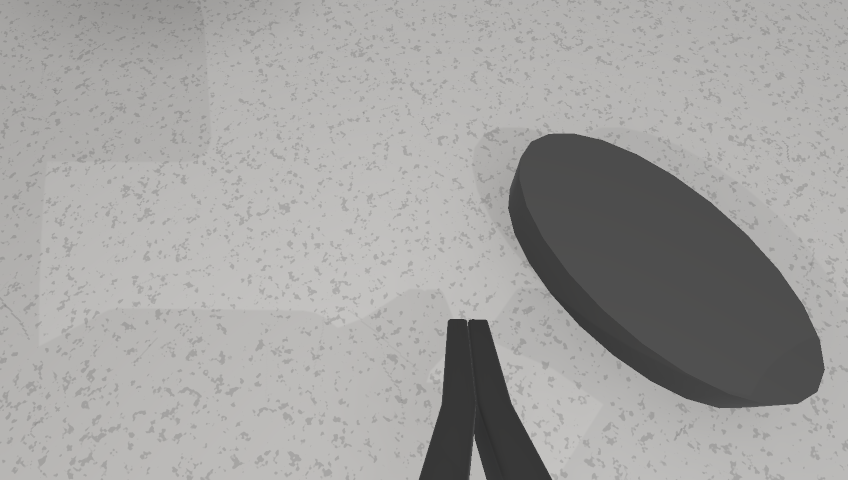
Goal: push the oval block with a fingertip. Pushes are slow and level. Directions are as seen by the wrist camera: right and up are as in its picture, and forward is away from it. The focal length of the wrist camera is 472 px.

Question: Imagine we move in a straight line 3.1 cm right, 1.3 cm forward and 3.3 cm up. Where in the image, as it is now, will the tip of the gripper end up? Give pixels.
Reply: (572, 210)

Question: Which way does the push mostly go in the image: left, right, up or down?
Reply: up

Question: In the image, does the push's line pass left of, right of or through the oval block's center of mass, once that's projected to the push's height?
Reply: Left of it

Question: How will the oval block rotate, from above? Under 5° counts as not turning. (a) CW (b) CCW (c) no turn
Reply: a

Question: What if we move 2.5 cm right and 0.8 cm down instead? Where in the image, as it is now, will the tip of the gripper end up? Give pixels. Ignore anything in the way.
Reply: (568, 368)
